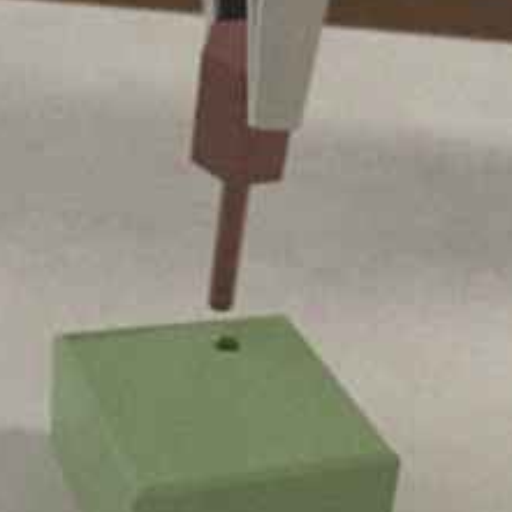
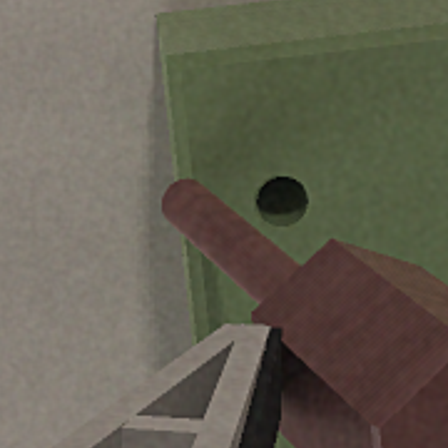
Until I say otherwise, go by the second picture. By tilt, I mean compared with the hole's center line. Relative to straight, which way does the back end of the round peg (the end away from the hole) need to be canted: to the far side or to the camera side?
Camera side
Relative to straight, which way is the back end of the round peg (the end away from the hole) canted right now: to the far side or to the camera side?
Far side
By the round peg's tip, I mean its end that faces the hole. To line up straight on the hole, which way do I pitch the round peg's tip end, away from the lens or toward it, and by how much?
Away from the lens, 7.9°
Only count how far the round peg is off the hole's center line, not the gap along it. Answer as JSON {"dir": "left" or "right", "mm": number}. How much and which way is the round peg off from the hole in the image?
{"dir": "left", "mm": 10.9}
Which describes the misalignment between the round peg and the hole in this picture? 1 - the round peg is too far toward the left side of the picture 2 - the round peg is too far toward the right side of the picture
1
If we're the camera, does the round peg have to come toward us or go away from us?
away from us
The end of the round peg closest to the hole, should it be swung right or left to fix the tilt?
It should be swung right.
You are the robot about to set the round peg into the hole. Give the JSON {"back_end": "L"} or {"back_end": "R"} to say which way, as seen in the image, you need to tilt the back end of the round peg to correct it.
{"back_end": "L"}
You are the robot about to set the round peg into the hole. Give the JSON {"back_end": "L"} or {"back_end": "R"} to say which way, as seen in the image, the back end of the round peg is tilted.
{"back_end": "R"}
